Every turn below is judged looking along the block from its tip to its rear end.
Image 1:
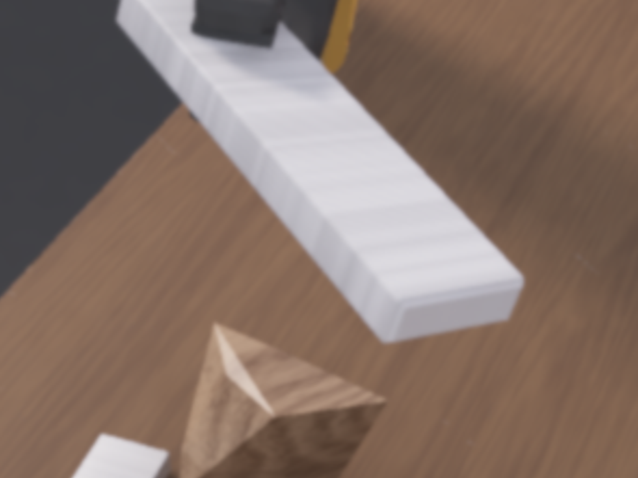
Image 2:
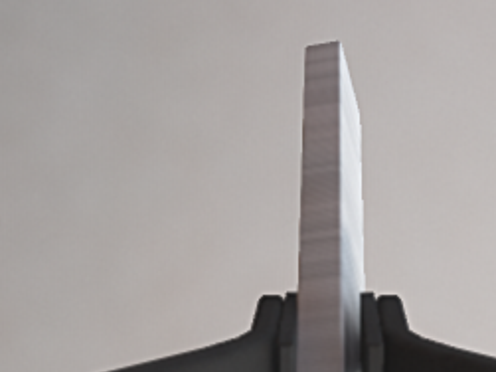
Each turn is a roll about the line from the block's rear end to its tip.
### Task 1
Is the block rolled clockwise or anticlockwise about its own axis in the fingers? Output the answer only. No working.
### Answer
clockwise
